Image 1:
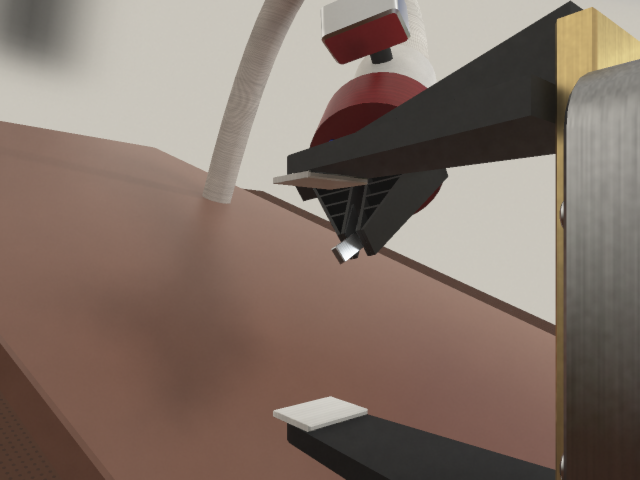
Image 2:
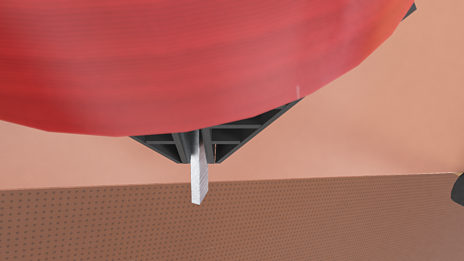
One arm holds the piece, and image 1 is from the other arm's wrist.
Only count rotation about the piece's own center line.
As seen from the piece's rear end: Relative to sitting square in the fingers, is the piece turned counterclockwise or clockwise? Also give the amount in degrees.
18° clockwise

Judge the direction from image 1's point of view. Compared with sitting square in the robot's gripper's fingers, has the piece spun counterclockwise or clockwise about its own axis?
counterclockwise

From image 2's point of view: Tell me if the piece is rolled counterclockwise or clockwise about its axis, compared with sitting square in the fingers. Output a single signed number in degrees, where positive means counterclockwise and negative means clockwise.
-18

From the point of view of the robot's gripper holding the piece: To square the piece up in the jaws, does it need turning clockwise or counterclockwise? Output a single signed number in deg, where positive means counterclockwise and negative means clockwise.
18
